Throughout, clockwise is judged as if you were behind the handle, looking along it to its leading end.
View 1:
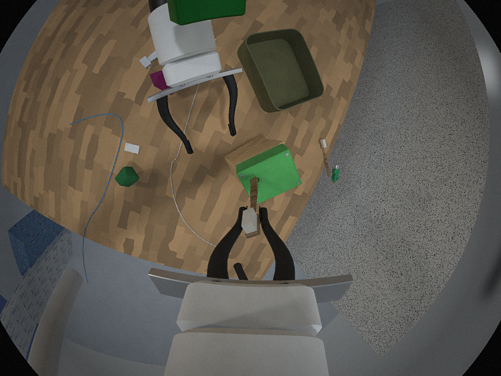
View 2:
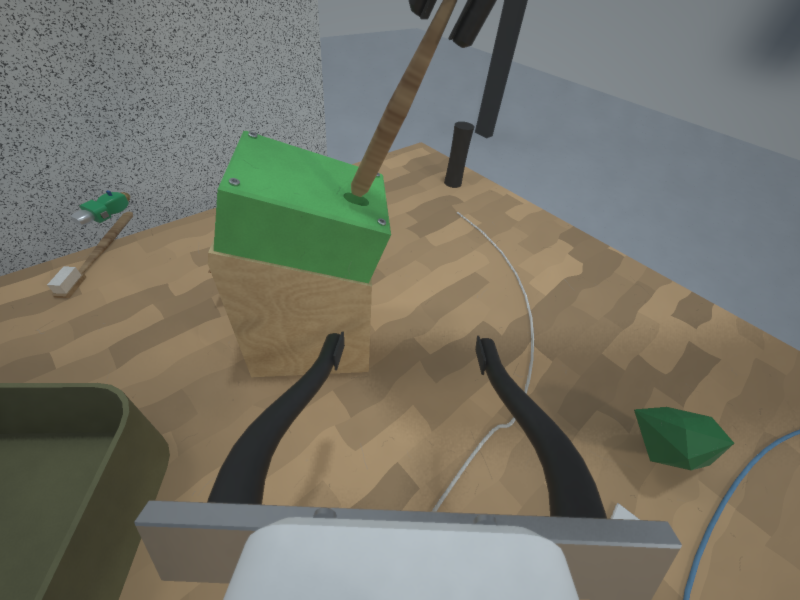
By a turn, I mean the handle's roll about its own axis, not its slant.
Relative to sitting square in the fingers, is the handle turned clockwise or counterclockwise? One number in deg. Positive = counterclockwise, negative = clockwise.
26
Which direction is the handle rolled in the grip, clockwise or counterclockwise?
counterclockwise
